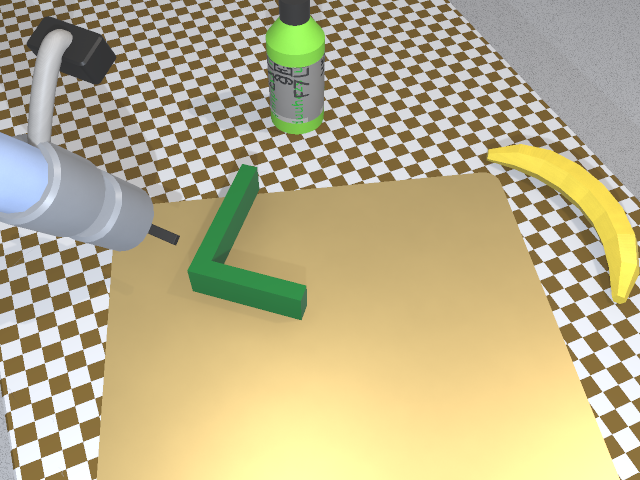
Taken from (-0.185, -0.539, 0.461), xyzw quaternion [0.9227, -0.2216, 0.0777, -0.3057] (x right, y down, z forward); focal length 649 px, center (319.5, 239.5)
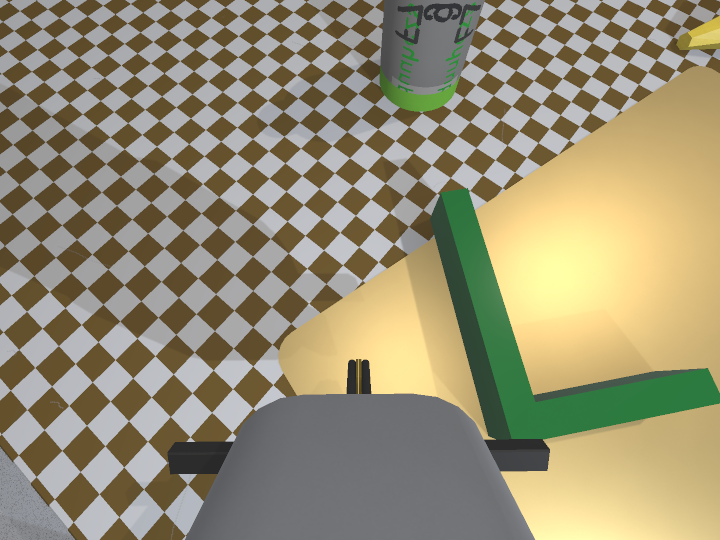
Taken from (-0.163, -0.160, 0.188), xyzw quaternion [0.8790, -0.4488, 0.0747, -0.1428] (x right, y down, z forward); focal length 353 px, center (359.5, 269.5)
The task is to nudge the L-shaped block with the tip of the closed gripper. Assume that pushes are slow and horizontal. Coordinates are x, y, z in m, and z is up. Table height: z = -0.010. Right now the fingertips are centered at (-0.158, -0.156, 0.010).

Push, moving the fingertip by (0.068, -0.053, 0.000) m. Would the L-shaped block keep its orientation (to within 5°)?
No.

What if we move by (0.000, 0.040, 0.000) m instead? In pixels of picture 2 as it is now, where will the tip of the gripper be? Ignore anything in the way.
(294, 325)

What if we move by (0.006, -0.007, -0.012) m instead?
(376, 373)

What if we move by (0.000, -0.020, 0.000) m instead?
(393, 399)

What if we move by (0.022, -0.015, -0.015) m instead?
(405, 357)
